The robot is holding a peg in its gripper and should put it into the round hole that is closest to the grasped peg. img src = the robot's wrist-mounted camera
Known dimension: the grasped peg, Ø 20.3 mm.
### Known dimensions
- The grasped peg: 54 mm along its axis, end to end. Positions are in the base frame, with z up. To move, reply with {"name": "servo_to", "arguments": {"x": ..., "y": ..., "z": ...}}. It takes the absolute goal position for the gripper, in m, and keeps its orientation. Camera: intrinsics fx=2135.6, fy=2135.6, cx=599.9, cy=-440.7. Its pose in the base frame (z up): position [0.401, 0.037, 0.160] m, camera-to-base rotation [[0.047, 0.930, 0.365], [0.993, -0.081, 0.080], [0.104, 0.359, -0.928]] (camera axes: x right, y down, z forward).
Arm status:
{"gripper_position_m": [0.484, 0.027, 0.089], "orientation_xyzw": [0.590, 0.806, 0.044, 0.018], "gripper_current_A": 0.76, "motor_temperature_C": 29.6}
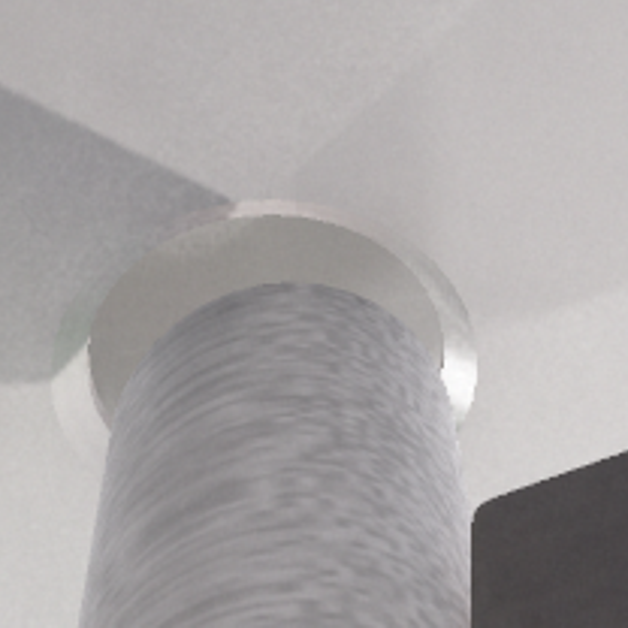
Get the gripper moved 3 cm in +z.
{"name": "servo_to", "arguments": {"x": 0.484, "y": 0.027, "z": 0.119}}
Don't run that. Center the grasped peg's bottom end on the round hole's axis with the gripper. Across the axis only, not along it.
{"name": "servo_to", "arguments": {"x": 0.485, "y": 0.026, "z": 0.089}}
